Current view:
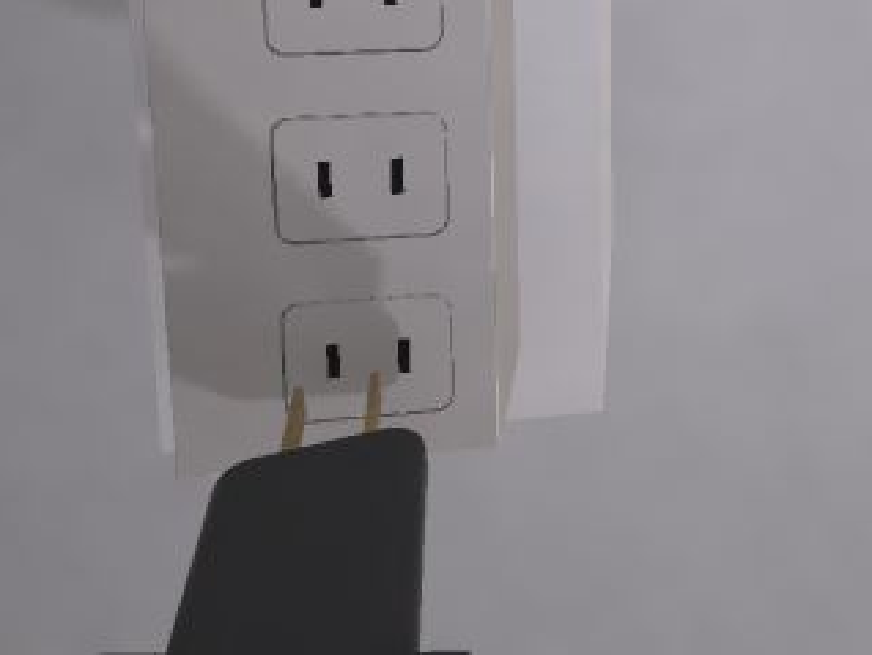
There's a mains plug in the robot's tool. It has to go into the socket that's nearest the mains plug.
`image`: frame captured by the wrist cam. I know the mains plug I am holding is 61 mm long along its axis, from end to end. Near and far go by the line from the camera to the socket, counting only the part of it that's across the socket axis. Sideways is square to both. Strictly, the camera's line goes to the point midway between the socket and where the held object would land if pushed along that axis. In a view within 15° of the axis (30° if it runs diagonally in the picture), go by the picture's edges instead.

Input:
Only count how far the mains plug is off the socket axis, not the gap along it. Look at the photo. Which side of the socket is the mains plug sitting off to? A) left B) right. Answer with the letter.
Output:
A
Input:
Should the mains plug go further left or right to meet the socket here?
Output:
right
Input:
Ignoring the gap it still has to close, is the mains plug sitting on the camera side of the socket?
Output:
No
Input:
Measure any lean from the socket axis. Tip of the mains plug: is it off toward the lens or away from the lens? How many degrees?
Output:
Toward the lens, 3.8°
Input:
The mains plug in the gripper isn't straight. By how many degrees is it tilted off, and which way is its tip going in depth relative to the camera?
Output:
3.8°, tip toward the camera
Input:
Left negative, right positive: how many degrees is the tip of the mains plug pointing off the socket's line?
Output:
-12.7°
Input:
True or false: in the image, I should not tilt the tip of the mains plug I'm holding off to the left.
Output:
True
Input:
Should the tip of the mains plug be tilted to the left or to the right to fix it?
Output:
The tip should be tilted to the right.
